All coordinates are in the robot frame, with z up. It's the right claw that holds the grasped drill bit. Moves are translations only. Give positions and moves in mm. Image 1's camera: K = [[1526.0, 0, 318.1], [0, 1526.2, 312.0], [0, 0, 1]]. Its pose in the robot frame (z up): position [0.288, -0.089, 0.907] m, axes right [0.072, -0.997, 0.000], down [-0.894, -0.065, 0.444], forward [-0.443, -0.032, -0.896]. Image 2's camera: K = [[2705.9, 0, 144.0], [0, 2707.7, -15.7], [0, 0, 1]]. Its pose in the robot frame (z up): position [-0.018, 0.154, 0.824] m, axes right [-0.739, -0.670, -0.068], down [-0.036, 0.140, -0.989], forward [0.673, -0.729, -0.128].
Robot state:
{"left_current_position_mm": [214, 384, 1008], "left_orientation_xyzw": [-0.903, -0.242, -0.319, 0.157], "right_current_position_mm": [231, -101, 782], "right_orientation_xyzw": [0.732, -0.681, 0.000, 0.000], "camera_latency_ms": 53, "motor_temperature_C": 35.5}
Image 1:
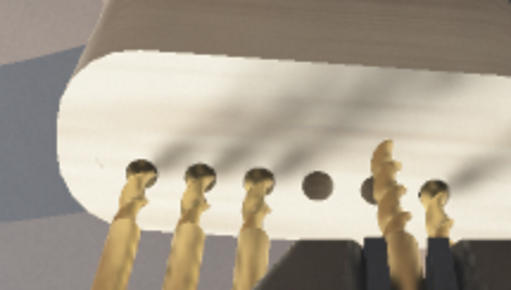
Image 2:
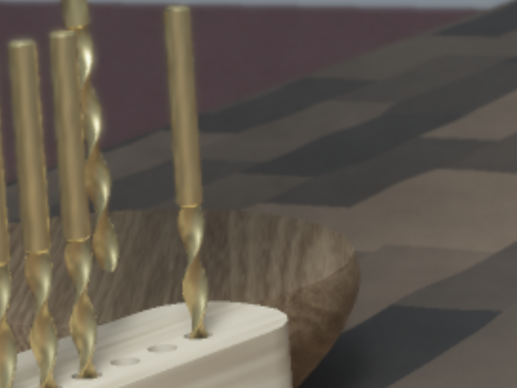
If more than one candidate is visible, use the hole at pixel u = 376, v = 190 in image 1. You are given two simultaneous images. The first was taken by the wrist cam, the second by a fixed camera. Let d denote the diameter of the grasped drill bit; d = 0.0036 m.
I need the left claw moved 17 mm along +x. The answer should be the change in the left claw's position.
[17, 0, 0]
